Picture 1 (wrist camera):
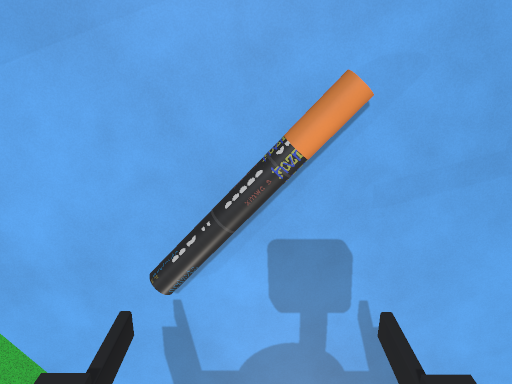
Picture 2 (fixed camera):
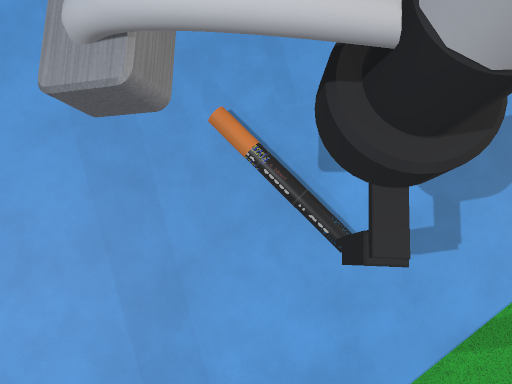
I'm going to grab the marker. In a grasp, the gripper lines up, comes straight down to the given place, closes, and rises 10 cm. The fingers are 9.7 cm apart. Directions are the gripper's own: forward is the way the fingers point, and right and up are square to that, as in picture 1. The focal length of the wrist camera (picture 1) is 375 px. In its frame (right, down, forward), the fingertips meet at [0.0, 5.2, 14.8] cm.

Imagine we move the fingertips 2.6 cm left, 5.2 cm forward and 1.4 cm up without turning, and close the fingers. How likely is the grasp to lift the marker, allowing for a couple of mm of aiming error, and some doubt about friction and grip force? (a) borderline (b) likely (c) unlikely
b

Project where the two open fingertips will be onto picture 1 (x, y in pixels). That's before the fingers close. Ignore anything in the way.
[111, 234] and [300, 235]

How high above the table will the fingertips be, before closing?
0.5 cm
